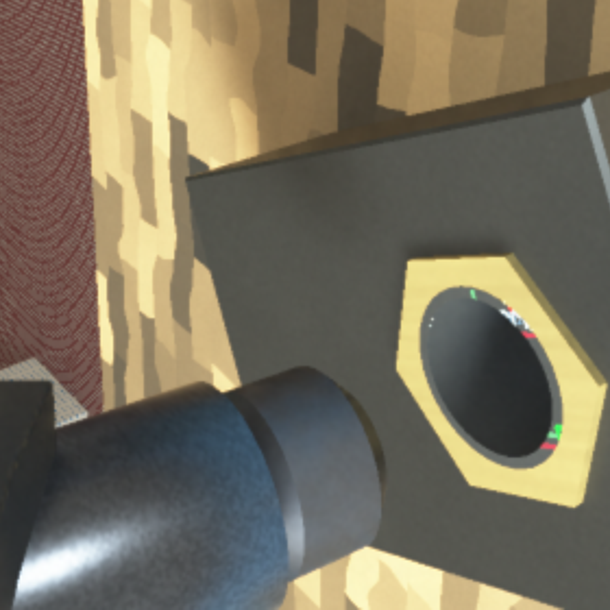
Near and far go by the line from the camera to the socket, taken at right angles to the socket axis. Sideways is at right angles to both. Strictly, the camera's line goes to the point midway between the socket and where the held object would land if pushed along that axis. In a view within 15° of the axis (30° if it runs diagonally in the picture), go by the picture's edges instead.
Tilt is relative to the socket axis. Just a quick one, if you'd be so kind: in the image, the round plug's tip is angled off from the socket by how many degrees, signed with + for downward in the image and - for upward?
+5°
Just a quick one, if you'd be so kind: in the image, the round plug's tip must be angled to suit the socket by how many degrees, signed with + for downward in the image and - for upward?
-5°
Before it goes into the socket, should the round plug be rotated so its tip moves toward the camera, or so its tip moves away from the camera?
It should be rotated so its tip moves away from the camera.
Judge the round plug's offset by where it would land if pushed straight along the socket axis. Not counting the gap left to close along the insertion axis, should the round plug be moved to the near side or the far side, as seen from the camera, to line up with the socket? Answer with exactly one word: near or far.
far
